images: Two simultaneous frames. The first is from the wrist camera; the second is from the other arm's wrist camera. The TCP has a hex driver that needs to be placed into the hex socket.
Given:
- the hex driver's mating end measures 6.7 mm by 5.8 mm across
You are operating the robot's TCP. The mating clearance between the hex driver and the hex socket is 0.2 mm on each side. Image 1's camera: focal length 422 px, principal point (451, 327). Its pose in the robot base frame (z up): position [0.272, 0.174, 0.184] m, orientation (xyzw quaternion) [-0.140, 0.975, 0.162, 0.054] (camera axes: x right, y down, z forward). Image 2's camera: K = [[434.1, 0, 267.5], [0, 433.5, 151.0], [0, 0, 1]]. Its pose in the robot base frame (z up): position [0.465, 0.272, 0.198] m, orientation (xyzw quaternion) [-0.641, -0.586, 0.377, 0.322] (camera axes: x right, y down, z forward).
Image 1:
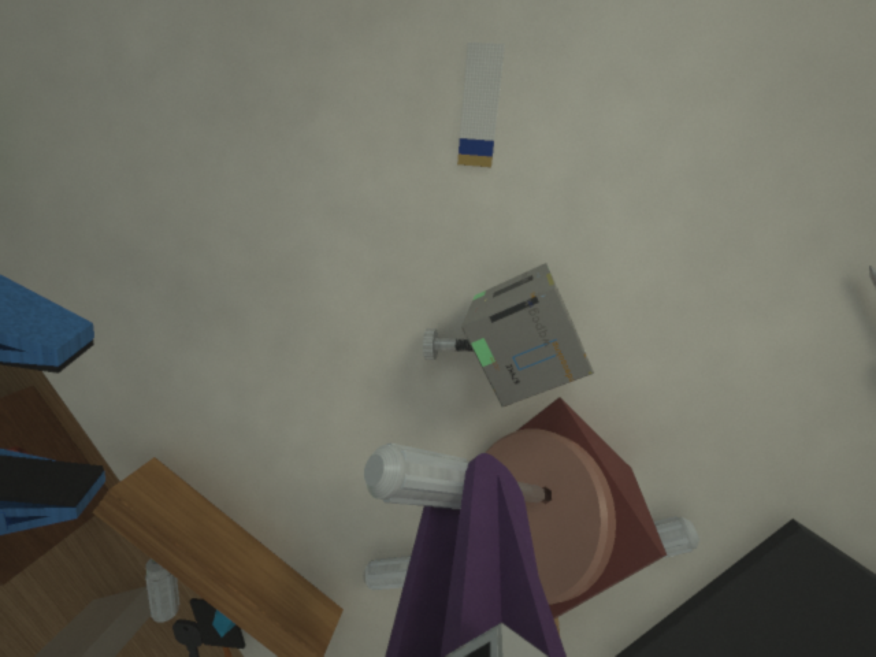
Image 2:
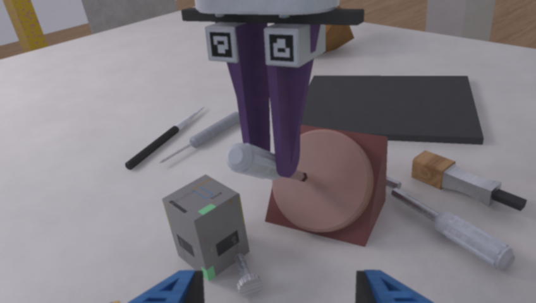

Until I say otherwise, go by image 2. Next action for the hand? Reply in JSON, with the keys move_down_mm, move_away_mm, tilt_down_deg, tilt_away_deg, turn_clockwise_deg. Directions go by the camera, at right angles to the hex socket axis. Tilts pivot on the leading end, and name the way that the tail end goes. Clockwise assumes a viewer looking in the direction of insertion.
{"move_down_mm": 0.0, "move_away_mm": -0.1, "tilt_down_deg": 0, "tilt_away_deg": 0, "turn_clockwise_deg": 0}
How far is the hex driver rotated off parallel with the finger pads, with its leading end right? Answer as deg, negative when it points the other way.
0.0
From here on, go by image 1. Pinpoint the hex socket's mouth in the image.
(545, 495)
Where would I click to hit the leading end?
(538, 494)
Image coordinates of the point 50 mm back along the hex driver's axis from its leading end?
(461, 482)
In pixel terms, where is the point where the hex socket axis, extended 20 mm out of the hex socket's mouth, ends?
(519, 491)
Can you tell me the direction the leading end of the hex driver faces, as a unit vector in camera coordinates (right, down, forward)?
[0.64, 0.34, 0.68]
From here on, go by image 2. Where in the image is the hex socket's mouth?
(302, 177)
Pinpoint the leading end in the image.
(299, 176)
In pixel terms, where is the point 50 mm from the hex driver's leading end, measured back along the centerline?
(267, 165)
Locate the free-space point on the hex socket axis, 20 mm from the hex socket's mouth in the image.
(291, 173)
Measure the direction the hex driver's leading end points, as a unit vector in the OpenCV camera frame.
[0.42, 0.16, 0.89]
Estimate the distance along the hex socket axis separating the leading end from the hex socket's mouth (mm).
5.6 mm
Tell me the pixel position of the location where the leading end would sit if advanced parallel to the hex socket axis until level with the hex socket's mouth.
(302, 176)
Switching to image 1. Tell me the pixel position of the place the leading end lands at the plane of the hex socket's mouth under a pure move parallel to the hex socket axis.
(545, 495)
